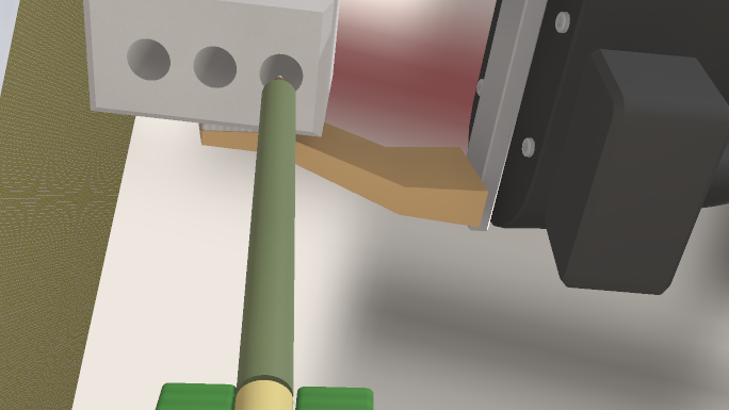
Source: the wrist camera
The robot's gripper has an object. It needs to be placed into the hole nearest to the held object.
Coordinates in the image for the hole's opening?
(281, 75)
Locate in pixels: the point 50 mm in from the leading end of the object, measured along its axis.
(274, 181)
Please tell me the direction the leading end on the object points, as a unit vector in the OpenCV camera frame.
[-0.03, -0.57, 0.82]
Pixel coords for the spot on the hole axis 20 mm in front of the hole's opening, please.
(270, 109)
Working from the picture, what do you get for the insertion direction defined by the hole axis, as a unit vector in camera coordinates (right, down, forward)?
[0.07, -0.56, 0.83]
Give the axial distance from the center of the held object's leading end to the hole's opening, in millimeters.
6.1 mm
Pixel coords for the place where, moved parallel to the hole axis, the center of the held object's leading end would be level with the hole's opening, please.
(282, 67)
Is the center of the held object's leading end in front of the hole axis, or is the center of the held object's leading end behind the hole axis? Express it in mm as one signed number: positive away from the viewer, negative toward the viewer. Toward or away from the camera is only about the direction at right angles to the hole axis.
-2.0
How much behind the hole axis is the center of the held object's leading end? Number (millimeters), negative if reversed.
-2.0
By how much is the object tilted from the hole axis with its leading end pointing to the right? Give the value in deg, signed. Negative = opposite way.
-5.7
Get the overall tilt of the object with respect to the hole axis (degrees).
5.8°
